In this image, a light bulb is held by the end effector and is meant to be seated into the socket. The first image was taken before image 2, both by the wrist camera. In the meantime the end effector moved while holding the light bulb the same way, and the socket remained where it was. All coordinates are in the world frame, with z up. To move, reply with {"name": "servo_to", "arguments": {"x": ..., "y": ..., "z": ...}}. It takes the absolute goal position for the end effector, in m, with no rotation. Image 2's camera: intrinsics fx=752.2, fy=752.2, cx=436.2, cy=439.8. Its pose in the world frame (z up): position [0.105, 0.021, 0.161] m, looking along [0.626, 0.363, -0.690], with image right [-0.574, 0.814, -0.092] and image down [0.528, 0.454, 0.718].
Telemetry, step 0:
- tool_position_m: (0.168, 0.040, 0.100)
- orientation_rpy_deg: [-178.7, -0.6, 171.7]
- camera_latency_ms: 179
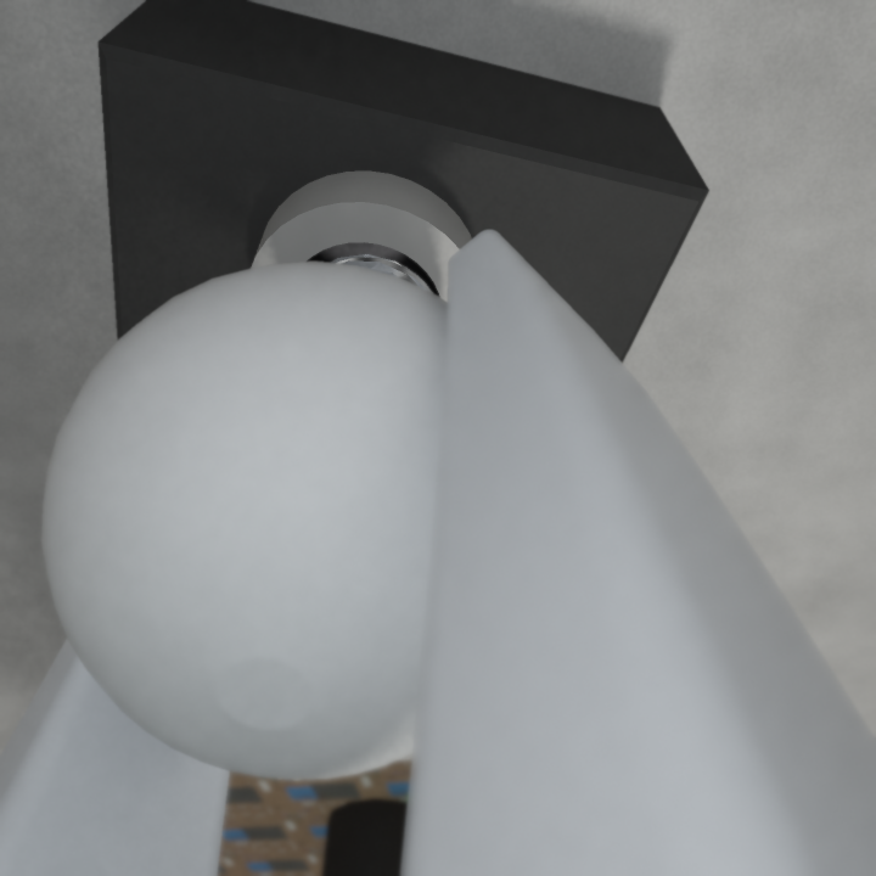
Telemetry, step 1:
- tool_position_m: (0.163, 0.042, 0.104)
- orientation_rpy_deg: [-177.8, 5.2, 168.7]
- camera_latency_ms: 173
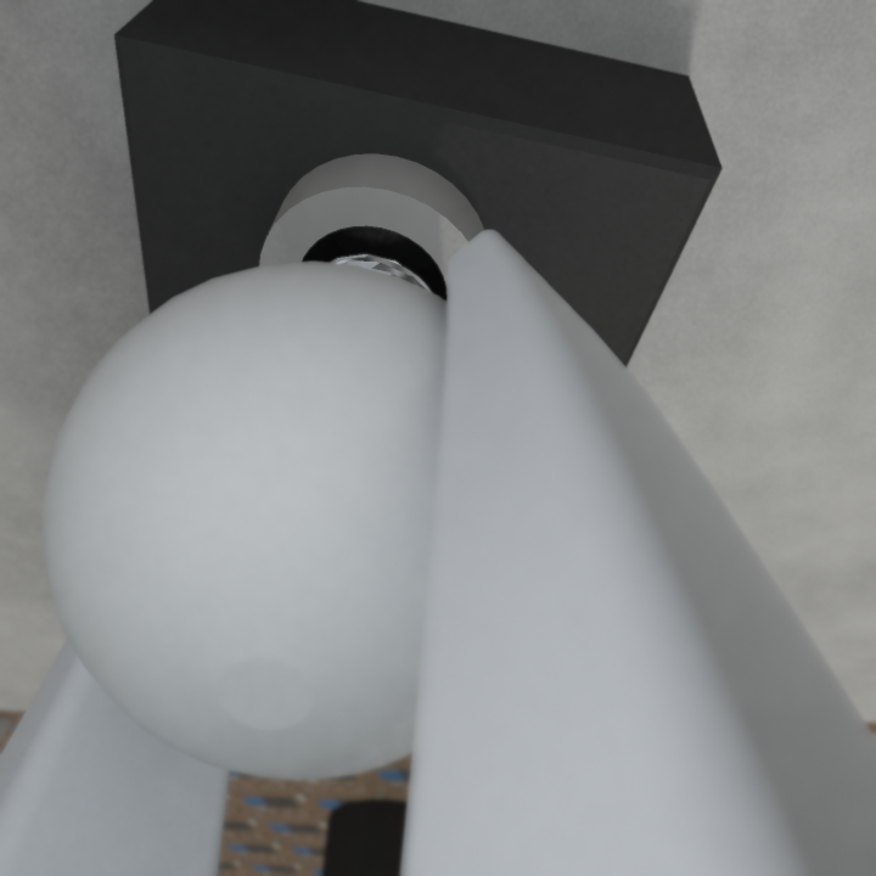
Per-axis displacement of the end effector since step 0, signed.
(-0.005, 0.002, 0.004)
